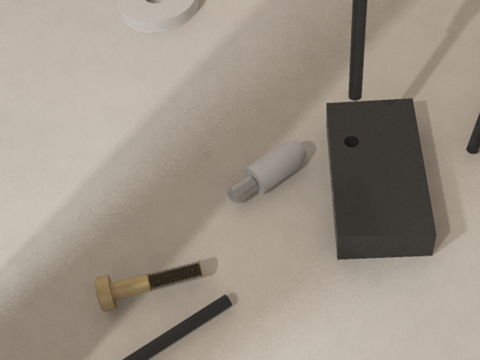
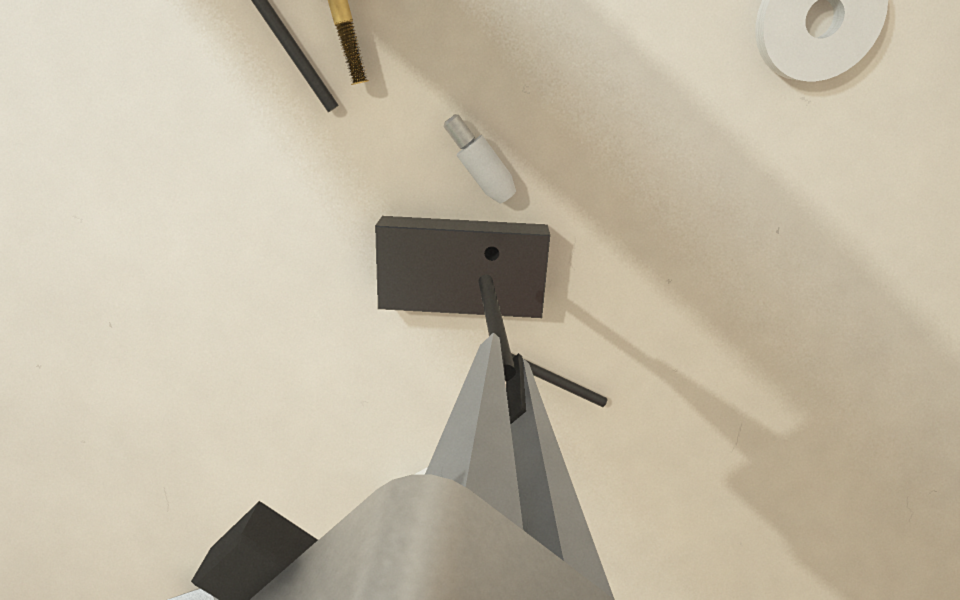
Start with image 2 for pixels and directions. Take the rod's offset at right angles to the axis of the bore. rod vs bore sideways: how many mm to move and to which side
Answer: 2 mm, right
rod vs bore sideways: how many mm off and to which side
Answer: 2 mm, left
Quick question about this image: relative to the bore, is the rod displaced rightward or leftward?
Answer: It's displaced leftward.
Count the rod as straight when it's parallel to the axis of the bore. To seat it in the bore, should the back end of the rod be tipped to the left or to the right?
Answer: left
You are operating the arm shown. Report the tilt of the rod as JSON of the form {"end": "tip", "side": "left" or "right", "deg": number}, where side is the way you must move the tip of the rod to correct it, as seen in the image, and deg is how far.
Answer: {"end": "tip", "side": "right", "deg": 6.5}
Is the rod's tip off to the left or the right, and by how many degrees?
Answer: The left, 6.5°
